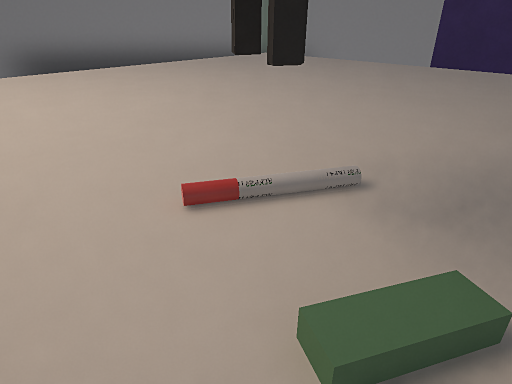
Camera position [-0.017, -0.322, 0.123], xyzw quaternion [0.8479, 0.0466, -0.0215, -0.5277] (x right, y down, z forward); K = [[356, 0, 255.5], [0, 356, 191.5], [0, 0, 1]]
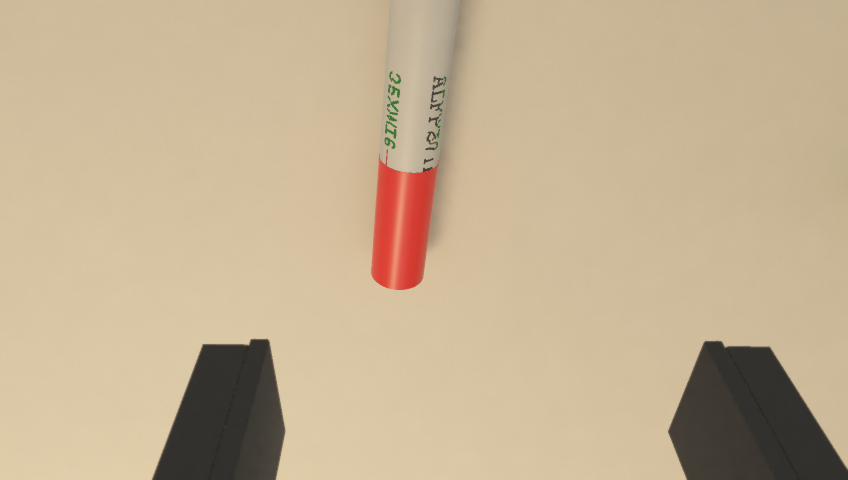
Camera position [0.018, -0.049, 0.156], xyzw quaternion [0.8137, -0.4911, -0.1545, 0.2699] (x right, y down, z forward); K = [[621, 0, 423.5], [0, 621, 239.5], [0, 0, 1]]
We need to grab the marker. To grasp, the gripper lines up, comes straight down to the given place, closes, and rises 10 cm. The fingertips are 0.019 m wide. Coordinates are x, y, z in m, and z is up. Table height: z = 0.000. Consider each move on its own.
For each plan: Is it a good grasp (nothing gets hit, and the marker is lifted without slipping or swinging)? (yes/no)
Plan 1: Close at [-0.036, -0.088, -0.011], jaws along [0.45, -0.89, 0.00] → no
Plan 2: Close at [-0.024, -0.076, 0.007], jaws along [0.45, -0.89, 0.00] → yes
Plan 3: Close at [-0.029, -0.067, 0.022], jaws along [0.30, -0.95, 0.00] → no
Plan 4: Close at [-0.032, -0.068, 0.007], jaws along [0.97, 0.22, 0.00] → no
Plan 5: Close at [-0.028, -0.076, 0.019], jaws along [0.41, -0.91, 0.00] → no
